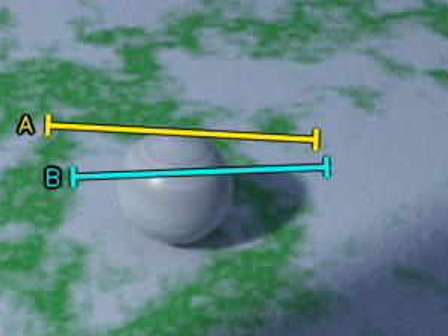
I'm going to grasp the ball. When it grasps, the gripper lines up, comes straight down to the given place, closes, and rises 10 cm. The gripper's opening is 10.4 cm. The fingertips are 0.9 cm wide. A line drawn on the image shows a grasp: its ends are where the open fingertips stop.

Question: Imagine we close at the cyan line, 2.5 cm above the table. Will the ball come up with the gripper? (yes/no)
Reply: yes
